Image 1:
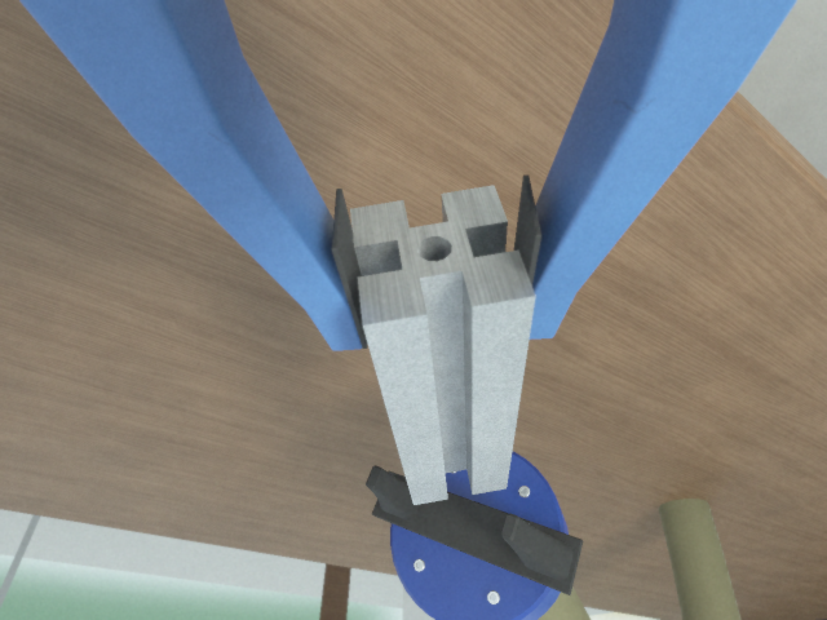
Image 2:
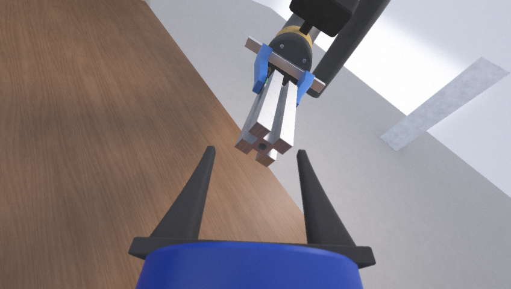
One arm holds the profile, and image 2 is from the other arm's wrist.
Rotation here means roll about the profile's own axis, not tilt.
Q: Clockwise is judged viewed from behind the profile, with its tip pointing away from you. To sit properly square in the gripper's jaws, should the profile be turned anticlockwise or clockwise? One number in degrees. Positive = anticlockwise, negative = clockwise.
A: -7
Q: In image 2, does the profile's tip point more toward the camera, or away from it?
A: Toward
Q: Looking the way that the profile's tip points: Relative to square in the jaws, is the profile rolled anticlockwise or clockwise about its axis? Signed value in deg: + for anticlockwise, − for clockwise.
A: 7
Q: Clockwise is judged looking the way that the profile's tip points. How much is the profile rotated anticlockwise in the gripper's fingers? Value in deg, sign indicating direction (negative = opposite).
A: 7
